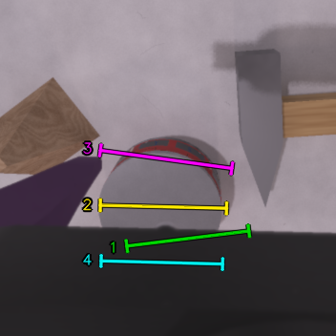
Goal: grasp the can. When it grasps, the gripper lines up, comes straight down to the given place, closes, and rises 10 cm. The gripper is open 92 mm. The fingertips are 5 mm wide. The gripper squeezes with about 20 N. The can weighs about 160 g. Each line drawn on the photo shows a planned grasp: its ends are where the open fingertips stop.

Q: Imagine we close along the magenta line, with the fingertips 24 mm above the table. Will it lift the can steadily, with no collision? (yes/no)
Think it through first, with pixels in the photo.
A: Open fingertips: [100, 150] and [231, 168]
Way in: clear.
The fingers overlap it by 11 mm from their tips.
They meet a corner or a slope.
That's too steep for friction to hold.
Answer: no
